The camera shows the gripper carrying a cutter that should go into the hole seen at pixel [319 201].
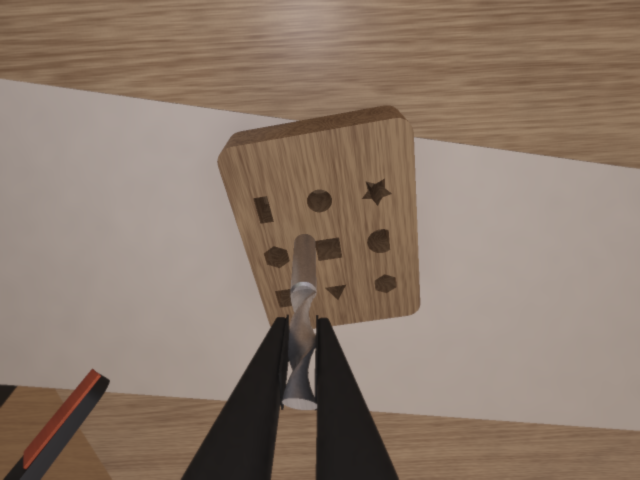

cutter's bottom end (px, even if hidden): (304, 241)
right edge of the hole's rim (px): (332, 201)
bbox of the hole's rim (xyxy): [306, 189, 332, 212]
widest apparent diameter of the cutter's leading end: 17 px
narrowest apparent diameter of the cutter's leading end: 14 px
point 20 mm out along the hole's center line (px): (320, 220)
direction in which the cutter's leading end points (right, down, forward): [-0.01, -0.49, 0.87]
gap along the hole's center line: 9.8 mm
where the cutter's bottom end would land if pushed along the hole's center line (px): (305, 231)
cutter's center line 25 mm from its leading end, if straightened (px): (304, 272)
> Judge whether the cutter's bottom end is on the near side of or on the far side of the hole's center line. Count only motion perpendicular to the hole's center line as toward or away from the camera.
far side
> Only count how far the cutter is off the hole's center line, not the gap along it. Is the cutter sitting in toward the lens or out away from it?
out
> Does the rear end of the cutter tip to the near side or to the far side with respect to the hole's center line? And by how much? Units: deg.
near side, 1 degree
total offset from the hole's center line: 19.2 mm
